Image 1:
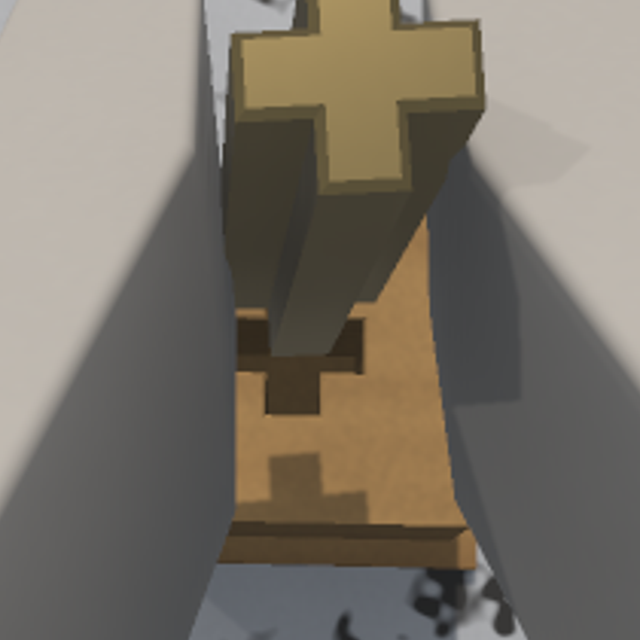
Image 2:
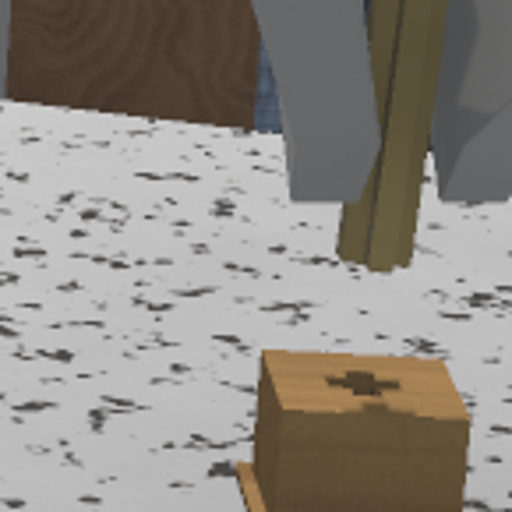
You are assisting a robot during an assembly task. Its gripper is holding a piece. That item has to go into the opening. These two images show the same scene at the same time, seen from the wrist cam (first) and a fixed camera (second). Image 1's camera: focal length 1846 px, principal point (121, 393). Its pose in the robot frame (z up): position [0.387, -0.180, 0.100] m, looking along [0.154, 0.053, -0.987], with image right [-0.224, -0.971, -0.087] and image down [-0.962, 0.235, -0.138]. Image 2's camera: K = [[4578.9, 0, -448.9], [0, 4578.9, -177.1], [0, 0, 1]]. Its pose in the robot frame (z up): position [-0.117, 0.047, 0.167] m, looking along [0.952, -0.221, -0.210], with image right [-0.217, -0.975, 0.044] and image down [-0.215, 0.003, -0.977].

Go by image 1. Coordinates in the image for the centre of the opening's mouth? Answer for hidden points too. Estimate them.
(293, 345)

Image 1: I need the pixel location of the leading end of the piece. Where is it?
(295, 279)

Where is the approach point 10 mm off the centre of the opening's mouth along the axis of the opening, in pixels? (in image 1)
(294, 319)

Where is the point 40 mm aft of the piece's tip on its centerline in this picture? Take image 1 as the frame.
(354, 82)

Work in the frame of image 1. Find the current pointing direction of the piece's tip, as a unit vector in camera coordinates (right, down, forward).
[0.04, 0.12, 0.99]

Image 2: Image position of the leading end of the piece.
(372, 262)

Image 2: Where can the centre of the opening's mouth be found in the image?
(364, 383)

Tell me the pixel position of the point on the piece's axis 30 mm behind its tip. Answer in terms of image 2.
(404, 38)

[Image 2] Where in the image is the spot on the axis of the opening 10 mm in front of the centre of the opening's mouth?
(370, 309)

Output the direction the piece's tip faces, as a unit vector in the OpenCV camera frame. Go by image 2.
[-0.09, 0.97, 0.22]

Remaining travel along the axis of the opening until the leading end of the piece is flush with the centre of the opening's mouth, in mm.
15.9 mm

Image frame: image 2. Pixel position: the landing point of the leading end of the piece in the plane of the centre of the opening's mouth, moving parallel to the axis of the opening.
(362, 380)

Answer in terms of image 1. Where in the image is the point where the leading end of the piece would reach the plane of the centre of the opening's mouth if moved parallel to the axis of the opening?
(293, 326)

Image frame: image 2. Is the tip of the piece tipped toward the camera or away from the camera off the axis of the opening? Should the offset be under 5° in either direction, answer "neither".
neither

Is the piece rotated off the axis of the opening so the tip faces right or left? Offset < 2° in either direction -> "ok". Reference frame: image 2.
left

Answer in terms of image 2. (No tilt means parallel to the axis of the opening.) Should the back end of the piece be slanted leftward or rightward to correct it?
It should be slanted leftward.

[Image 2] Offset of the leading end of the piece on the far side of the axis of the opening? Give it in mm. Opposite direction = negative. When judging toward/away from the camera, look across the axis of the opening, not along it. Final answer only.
1.3

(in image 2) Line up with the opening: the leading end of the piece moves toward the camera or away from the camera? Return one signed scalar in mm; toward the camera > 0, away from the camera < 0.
1.3

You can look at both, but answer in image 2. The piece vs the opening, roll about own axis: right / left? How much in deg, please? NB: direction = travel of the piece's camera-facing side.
right, 4°
